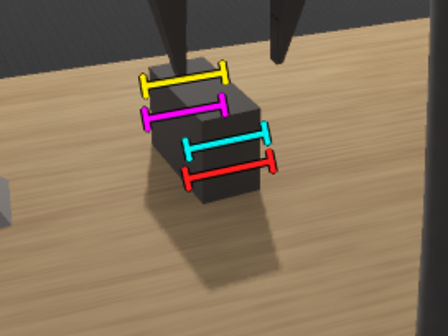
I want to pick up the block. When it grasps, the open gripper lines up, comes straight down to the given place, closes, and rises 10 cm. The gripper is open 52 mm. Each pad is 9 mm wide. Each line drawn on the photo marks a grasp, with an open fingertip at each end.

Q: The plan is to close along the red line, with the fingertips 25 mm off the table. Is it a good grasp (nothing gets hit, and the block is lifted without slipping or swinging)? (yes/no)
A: no
